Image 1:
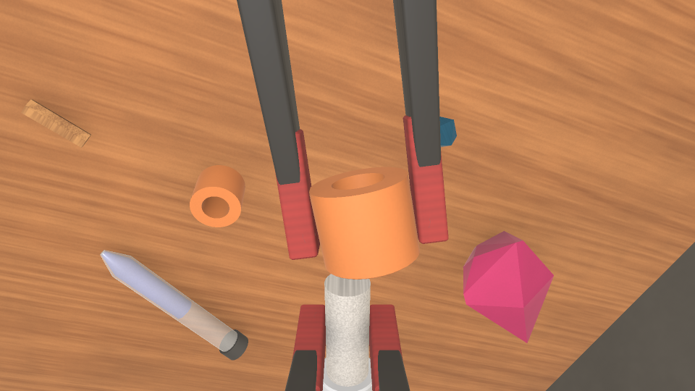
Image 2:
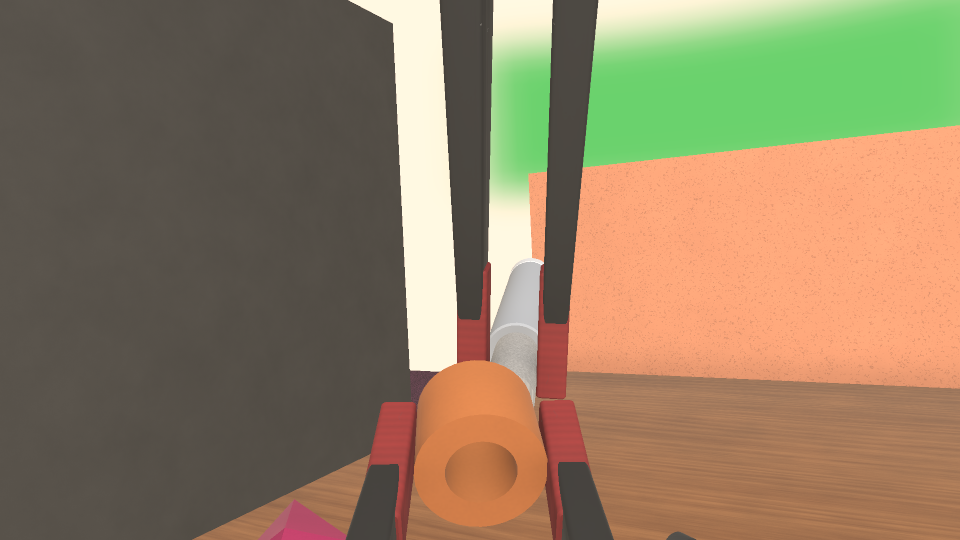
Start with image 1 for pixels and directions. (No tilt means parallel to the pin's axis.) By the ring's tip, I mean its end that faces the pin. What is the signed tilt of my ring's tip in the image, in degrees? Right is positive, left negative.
10.9°
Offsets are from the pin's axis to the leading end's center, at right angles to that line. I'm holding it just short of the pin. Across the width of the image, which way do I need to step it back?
To the left.
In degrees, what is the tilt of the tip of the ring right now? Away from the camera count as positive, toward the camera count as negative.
-7.6°
